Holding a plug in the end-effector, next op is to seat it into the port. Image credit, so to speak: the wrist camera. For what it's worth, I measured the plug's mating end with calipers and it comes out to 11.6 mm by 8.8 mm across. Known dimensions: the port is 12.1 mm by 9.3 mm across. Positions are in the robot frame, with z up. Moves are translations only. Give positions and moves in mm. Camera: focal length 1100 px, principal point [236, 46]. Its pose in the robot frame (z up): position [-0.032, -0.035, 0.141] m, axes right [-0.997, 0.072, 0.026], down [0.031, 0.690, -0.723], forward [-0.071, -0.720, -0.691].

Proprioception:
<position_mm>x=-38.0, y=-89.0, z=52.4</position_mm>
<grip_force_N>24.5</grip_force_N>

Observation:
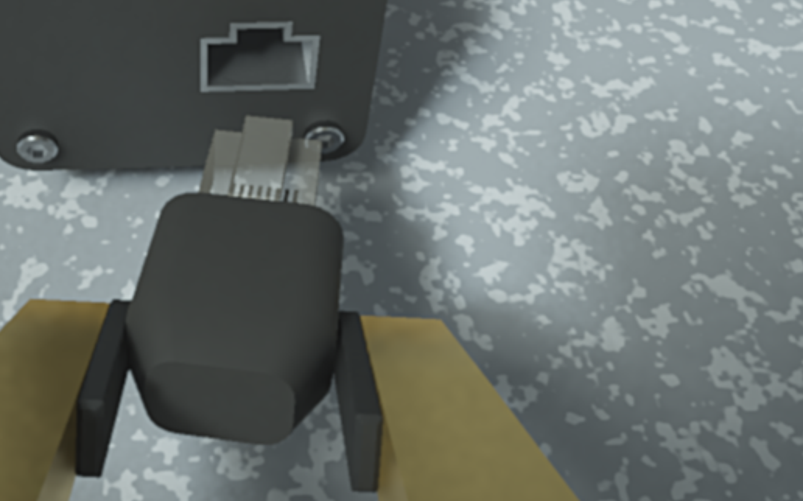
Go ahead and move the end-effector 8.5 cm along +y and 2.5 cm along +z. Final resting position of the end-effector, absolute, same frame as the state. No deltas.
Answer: x=-38.0, y=-4.0, z=77.4

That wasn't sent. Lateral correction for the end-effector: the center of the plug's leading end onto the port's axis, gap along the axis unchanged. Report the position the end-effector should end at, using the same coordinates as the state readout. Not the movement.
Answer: x=-38.0, y=-89.0, z=54.8
